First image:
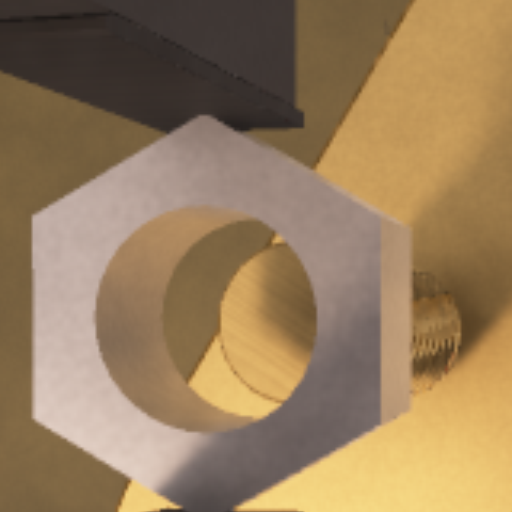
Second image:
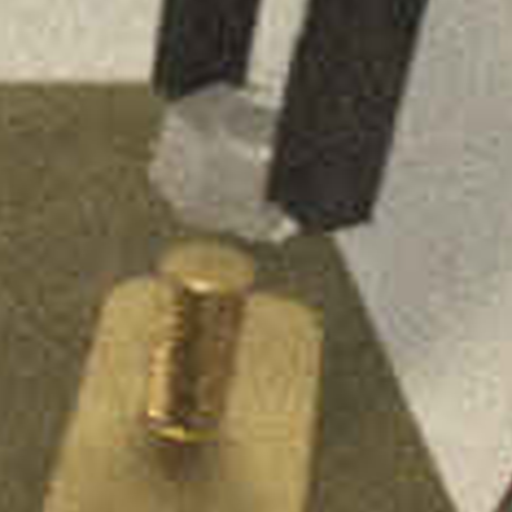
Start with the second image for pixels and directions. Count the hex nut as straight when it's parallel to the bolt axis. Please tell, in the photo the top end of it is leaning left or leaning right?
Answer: right

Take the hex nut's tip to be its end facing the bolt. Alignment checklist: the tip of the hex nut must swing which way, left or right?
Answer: right

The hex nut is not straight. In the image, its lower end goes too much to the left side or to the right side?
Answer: left

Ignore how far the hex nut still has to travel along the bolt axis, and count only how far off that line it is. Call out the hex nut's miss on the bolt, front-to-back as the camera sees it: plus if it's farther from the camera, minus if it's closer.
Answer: +1.1 mm

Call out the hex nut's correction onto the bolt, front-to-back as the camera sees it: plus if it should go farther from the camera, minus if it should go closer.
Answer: -1.1 mm

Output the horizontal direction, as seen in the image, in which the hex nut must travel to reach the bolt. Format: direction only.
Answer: left

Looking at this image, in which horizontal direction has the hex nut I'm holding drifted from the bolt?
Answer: To the right.

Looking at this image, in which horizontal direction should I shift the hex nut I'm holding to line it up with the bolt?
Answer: To the left.
